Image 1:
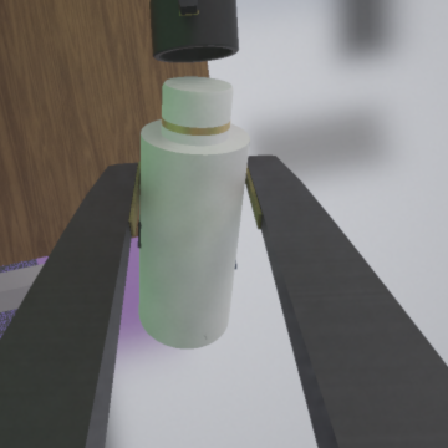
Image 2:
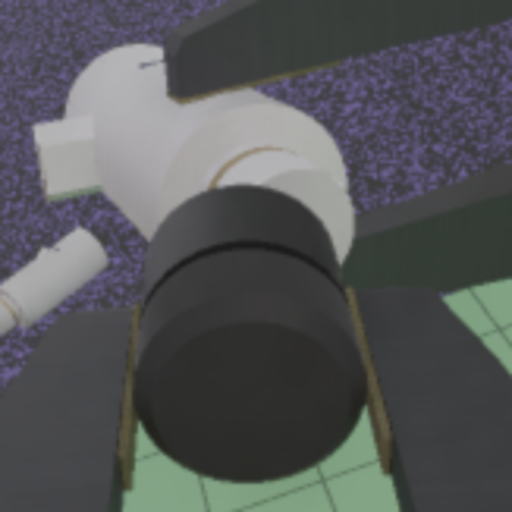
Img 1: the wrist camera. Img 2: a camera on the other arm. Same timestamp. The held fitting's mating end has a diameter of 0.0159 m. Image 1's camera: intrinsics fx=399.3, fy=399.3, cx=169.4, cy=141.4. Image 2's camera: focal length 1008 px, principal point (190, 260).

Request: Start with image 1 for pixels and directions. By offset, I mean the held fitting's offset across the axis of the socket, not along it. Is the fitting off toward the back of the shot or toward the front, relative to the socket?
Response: Toward the front
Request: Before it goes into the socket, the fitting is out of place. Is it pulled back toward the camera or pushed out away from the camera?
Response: Pulled back
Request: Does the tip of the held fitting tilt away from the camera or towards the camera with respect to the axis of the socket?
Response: Towards
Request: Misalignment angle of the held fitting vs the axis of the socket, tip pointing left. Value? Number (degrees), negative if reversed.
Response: -7
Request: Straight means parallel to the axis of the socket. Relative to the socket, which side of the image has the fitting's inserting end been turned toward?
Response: Right
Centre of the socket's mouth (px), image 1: (195, 55)
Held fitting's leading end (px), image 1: (198, 83)
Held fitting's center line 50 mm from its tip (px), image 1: (186, 266)
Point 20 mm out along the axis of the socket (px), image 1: (200, 138)
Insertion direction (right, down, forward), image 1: [-0.06, -1.00, -0.02]
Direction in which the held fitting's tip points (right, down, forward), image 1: [0.04, -0.93, -0.36]
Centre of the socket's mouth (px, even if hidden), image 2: (240, 270)
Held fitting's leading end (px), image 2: (294, 233)
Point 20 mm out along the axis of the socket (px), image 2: (234, 192)
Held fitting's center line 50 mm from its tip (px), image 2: (164, 138)
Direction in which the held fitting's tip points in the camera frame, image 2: [0.32, 0.32, -0.89]
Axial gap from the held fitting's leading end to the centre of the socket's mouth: 8 mm
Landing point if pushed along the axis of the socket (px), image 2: (300, 266)
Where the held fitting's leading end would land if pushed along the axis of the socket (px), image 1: (196, 49)
